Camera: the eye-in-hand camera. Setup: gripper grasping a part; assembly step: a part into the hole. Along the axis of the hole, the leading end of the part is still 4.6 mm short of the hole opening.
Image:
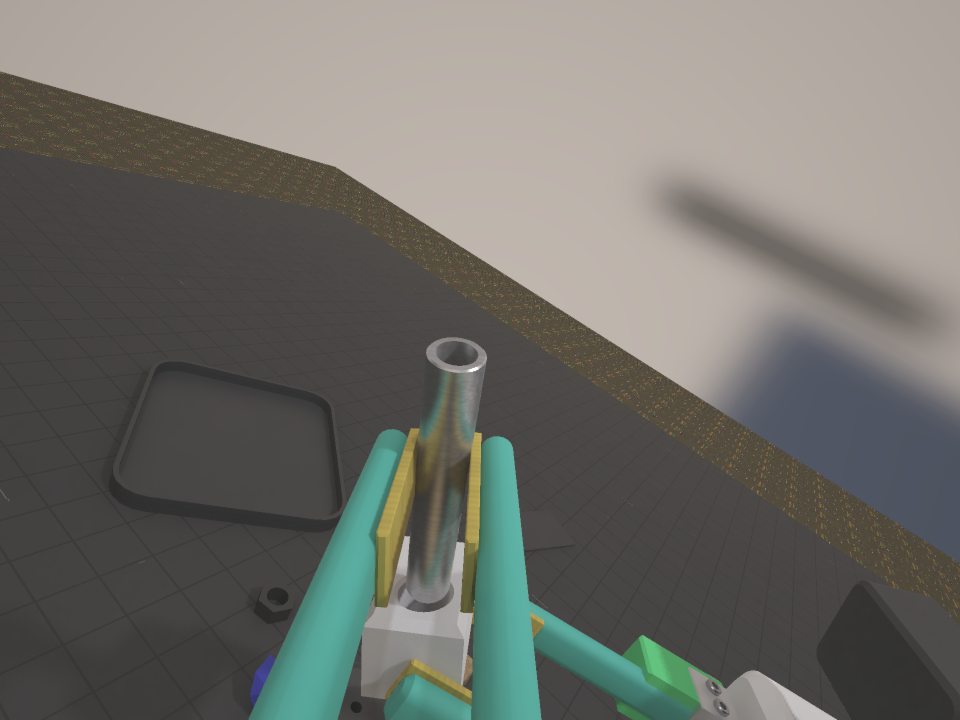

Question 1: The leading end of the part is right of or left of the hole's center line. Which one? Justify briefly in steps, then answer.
Tip at (427, 583), hole at (424, 590)
Gap along the axis ≈ 4.6 mm
Pushed straight in, it lands at (427, 598)
Its miss has a component of 3.5 px right
Scale that way ≈ 3.92 px/mm
Offset = 3.5 / 3.92 = 0.9 mm
Answer: right
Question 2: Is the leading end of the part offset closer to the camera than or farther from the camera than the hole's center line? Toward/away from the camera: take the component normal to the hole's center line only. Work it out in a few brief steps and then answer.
Tip at (427, 583), hole at (424, 590)
Gap along the axis ≈ 4.6 mm
Pushed straight in, it lands at (427, 598)
Its miss has a component of 7.7 px closer to the camera
Scale that way ≈ 2.65 px/mm
Offset = 7.7 / 2.65 = 2.9 mm
Answer: closer
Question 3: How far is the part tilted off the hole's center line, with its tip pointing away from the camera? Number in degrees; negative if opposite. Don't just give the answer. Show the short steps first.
If it were straight, the part would be seen about 52° from end-on
It's seen about 33° from end-on
Its tail end leans 52 - 33 = 19° closer to the camera, so its tip points farther from the camera
Answer: 19
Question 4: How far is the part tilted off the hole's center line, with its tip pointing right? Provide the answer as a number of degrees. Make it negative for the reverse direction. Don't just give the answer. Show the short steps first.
Tip at (427, 583)
50 mm back along its center line: (446, 436)
If it were straight, that would be at (437, 395)
The difference has a component of 10.0 px right
At about 4.68 px/mm, that's 10.0 / 4.68 = 2.1 mm
Its tail end leans asin(2.1 / 50) = 2° that way, so its tip points left
Answer: -2
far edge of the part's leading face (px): (429, 563)
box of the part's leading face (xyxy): [405, 564, 449, 603]
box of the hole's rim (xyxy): [397, 574, 450, 609]
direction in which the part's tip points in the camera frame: [-0.13, 0.81, 0.57]
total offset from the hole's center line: 3.0 mm
